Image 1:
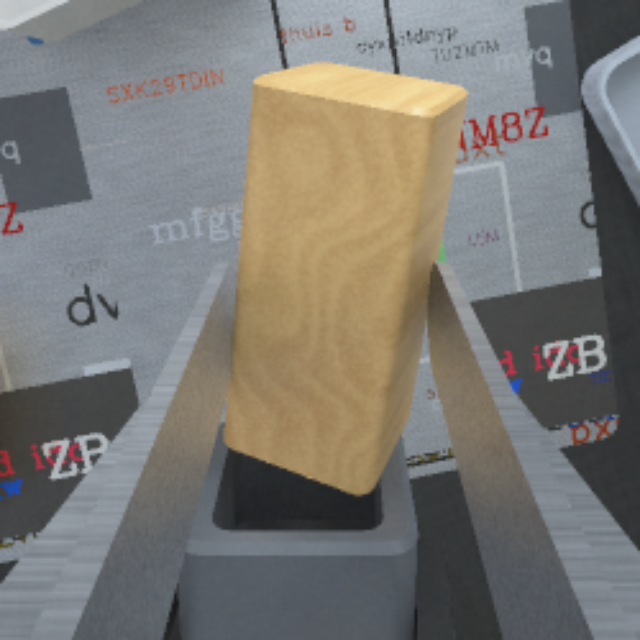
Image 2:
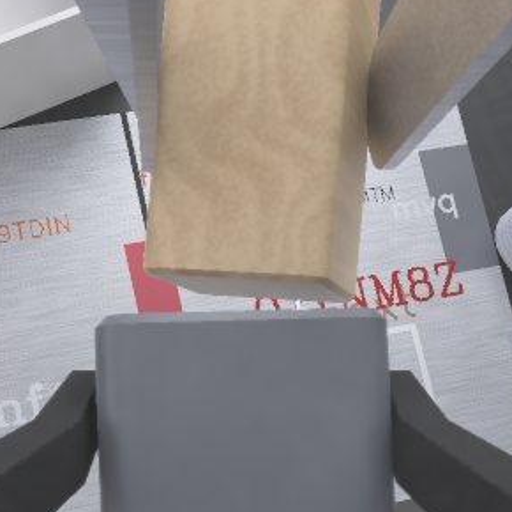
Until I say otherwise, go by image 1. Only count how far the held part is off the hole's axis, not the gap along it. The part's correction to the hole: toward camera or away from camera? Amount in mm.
Toward camera, 5.5 mm.

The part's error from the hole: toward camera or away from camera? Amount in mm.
Away from camera, 5.5 mm.

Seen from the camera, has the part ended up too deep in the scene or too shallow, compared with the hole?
Too deep

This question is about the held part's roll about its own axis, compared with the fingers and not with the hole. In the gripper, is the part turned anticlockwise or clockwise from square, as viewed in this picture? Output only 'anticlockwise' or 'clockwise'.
clockwise

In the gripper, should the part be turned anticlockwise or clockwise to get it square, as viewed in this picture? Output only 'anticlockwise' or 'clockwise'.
anticlockwise

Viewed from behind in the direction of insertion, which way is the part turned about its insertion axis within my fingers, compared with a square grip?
Clockwise

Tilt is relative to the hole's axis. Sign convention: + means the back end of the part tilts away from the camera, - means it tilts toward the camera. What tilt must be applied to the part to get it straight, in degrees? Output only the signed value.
+4

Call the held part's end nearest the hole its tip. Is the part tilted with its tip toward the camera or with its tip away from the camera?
It's tilted 4° with its tip away from the camera.

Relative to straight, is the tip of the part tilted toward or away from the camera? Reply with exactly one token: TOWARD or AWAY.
AWAY

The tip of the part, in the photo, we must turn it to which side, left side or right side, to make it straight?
right

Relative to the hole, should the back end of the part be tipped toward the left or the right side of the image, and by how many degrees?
Toward the left side, 7 degrees

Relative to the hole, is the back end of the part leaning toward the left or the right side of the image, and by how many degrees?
Toward the right side, 7 degrees

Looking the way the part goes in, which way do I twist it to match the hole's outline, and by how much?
Counterclockwise, 21°

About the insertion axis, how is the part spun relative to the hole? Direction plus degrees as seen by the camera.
CW 21°

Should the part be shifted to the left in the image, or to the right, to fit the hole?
It should be shifted to the left.

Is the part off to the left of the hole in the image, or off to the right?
It's off to the right.

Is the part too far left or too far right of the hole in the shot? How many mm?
Right, 4.2 mm
